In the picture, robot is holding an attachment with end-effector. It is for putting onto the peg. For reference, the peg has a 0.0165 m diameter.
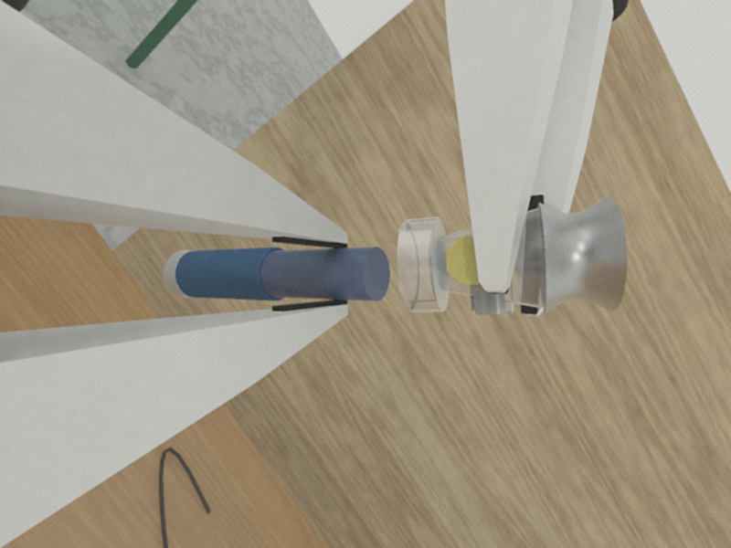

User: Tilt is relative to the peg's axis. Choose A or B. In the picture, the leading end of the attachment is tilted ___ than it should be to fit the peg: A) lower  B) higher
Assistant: A
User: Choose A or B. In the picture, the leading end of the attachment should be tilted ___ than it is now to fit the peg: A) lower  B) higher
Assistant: B
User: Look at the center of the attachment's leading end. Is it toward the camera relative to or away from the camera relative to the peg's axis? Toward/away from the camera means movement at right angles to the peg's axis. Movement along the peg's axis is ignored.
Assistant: Toward
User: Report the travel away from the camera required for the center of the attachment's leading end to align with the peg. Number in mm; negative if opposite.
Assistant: 16
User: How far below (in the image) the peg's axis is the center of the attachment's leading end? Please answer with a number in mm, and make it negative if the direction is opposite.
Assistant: -2
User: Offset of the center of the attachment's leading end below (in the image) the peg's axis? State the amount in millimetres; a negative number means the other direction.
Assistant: -2
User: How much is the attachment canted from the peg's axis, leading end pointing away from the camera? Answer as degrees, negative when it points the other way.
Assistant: -10
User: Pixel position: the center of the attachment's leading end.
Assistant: (409, 266)
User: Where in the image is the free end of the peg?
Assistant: (377, 273)
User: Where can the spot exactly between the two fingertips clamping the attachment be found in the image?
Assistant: (515, 304)
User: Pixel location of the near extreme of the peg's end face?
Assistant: (363, 274)
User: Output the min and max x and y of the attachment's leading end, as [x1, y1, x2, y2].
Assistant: [396, 220, 419, 312]
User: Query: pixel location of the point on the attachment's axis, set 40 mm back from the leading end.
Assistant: (589, 255)
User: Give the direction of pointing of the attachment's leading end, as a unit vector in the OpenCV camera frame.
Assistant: [-0.94, 0.05, 0.35]
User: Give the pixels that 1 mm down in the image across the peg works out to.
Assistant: 3.3
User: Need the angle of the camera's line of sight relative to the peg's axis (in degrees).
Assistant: 61°
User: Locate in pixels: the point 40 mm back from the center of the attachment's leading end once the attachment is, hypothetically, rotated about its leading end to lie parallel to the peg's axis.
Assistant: (590, 264)
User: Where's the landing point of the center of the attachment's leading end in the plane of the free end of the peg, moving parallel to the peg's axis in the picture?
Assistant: (348, 266)
